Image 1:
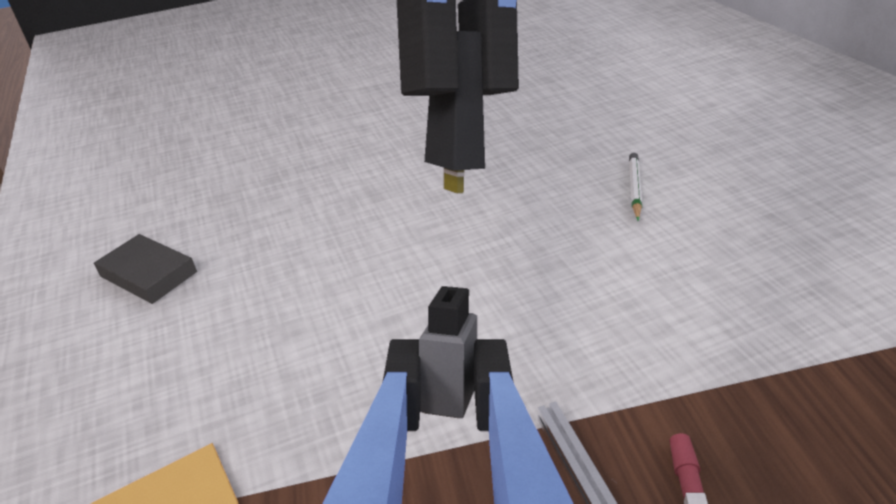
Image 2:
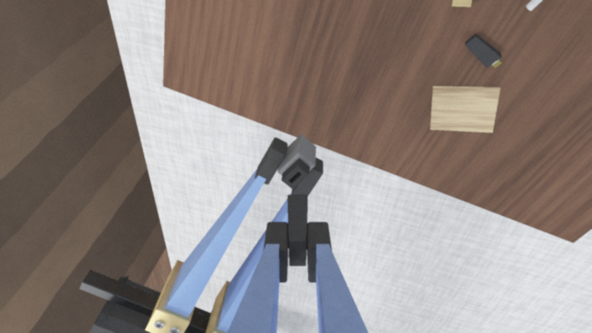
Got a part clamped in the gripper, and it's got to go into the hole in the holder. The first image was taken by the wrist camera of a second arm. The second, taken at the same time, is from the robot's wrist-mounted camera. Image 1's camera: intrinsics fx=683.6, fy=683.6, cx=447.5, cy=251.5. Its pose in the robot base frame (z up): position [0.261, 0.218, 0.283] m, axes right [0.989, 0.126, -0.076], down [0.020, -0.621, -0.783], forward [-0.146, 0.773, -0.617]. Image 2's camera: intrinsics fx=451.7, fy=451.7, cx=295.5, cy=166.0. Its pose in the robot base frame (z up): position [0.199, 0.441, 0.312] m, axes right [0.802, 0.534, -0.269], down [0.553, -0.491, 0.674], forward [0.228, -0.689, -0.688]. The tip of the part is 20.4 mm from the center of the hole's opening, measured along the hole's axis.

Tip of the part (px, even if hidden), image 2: (297, 202)
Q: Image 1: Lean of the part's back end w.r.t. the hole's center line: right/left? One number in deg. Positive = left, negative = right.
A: -1
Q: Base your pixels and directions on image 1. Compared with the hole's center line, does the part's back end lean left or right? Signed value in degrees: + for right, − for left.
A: +1
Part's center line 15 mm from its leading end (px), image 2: (297, 226)
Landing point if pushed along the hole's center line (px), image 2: (300, 172)
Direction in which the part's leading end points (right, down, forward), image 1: [-0.02, 0.96, 0.26]
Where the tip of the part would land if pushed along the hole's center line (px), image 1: (453, 289)
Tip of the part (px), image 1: (453, 191)
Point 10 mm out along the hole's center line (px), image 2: (293, 191)
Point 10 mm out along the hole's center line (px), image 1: (448, 248)
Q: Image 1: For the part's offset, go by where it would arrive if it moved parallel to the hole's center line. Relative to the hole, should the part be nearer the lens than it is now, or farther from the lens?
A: Nearer
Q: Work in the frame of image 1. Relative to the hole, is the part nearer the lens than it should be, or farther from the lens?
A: Farther
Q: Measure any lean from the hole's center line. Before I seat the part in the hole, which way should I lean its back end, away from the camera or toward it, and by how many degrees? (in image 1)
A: Toward the camera, by 5 degrees.
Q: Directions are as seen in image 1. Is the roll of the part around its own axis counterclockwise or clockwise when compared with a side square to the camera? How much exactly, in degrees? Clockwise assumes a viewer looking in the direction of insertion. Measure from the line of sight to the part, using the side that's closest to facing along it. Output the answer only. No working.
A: 29° counterclockwise
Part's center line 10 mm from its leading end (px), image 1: (454, 138)
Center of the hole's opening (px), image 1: (449, 295)
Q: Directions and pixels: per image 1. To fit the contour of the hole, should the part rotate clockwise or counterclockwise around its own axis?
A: Clockwise
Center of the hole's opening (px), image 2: (295, 177)
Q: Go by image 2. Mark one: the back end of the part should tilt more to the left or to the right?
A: left
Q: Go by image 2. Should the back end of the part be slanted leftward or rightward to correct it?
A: It should be slanted leftward.
